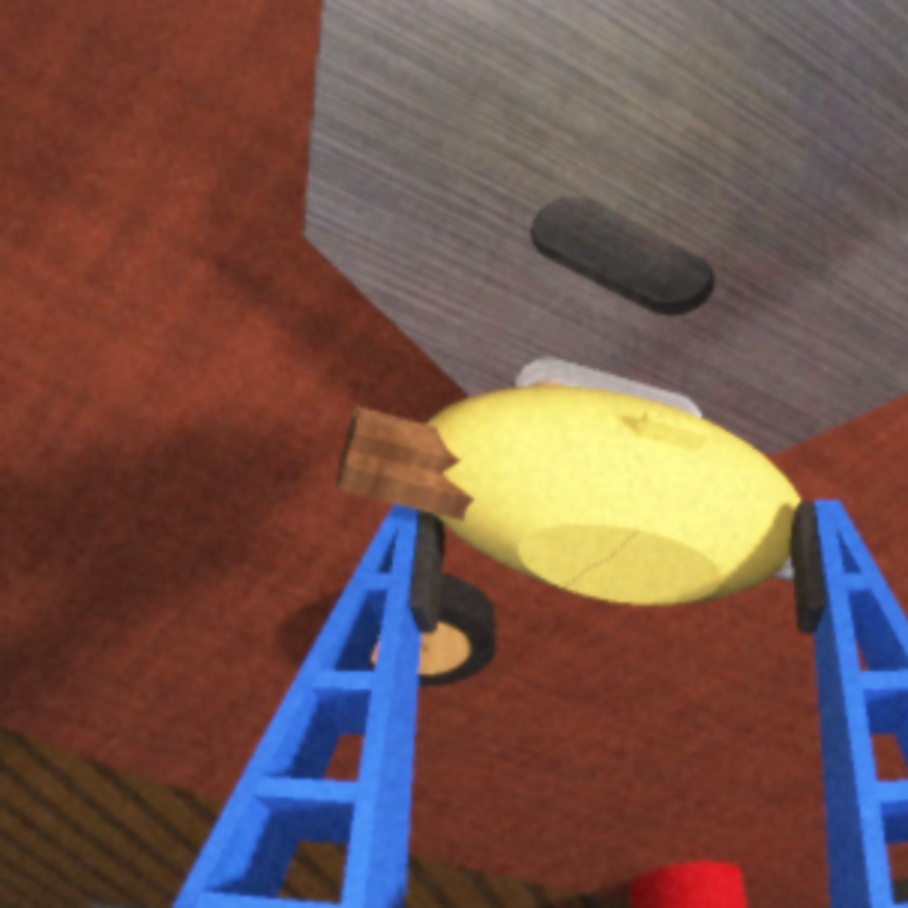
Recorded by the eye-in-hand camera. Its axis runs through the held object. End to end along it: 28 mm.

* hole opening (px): (625, 258)
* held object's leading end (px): (609, 397)
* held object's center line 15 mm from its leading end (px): (616, 481)
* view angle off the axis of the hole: 38.1°
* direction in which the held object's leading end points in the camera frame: [-0.06, -0.70, 0.71]
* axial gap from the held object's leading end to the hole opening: 20.7 mm
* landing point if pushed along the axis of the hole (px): (597, 298)
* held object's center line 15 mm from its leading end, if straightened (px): (620, 483)
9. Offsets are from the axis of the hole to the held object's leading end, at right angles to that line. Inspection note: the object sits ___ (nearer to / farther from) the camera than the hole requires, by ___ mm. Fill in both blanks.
Farther from, 6.6 mm
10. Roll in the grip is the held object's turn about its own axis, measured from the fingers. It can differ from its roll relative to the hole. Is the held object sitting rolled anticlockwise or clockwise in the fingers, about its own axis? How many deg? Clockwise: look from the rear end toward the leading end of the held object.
clockwise, 24.4°
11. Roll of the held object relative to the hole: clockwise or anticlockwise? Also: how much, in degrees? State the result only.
anticlockwise, 11.8°
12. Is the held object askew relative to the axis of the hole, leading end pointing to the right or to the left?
right
